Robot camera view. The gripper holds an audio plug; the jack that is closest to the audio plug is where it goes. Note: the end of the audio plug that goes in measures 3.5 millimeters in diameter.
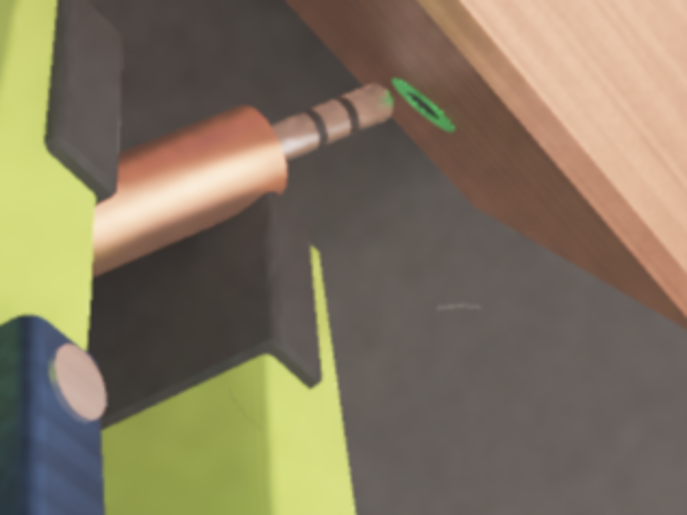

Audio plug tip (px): (384, 99)
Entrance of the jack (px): (423, 104)
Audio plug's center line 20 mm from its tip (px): (199, 175)
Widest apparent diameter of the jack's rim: 42 px
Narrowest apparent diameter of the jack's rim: 8 px
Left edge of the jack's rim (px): (407, 91)
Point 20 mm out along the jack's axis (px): (276, 272)
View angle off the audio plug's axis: 57°
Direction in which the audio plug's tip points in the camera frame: [0.83, -0.31, 0.46]
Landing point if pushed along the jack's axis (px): (397, 84)
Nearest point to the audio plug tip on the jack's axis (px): (409, 120)
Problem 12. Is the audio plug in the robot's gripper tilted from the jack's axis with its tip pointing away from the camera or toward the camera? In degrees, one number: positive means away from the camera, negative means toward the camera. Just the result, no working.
+26
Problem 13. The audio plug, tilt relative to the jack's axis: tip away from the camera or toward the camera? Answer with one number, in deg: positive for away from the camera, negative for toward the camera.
+26
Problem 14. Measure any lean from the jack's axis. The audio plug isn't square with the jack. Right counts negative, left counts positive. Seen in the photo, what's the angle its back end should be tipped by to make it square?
-22°
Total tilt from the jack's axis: 33°
